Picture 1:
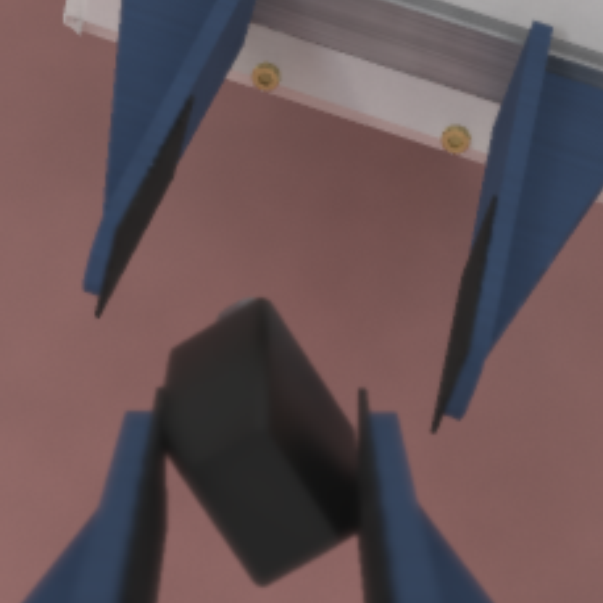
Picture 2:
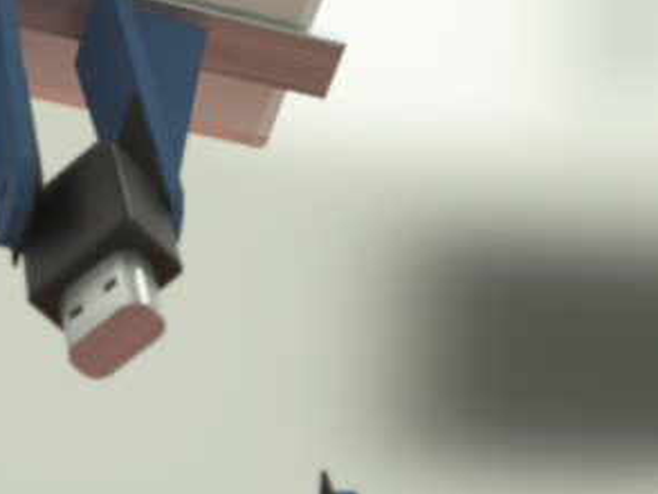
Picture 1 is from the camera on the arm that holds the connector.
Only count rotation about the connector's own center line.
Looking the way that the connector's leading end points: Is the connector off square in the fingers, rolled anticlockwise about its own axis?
yes
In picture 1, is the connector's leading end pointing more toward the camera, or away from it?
away
